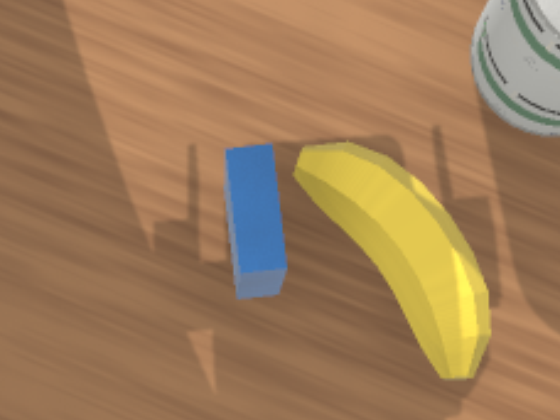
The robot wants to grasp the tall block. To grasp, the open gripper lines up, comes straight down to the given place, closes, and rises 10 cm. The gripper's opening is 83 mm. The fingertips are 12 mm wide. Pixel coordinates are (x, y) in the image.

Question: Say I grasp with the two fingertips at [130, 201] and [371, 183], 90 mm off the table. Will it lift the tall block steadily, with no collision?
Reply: No.
